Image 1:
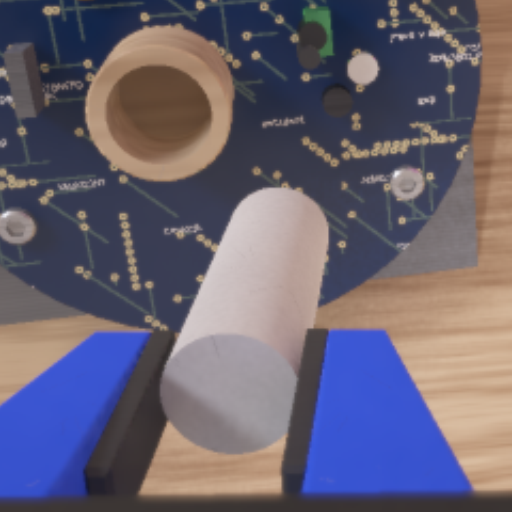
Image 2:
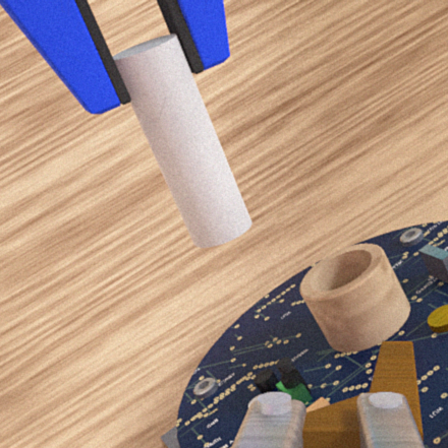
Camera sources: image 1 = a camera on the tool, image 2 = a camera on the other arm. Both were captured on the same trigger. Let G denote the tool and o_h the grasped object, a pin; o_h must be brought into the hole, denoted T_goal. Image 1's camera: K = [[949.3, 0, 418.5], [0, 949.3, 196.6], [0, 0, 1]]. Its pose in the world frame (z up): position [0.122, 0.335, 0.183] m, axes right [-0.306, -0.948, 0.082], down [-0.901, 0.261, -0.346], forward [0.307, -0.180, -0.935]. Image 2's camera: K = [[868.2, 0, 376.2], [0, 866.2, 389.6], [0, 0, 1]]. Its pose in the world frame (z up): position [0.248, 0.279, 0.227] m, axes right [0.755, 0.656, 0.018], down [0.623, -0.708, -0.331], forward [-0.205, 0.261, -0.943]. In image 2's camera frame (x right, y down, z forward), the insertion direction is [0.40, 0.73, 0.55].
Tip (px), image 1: x=279, y=233
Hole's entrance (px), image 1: x=159, y=115
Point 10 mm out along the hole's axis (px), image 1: x=152, y=135
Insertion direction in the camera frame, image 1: [-0.16, -0.35, 0.92]
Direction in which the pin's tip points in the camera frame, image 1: [-0.02, -0.35, 0.94]
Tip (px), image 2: x=222, y=232
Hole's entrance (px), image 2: x=340, y=270
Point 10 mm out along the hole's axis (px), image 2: x=320, y=232
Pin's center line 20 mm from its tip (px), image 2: x=185, y=146
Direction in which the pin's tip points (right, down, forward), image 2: [0.29, 0.80, 0.53]
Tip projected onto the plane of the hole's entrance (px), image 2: x=260, y=295
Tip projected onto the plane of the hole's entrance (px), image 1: x=276, y=190

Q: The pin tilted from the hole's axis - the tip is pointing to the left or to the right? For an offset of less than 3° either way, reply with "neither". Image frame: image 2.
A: Left

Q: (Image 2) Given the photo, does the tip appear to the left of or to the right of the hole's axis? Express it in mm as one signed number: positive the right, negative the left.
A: -18.5

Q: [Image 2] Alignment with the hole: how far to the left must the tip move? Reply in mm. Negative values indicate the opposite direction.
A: -18.5

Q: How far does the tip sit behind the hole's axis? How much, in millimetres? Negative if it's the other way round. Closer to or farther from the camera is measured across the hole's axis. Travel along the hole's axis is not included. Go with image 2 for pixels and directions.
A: 9.2

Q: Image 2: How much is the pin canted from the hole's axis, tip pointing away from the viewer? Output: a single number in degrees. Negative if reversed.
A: -1

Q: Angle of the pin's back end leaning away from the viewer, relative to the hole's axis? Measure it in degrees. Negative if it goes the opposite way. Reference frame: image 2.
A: 1

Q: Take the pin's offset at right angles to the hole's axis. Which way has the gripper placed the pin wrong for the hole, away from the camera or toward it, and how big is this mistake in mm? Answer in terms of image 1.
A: Away from the camera, 9.5 mm.

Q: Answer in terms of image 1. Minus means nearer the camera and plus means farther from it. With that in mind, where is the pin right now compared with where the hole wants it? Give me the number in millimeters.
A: +9.5 mm
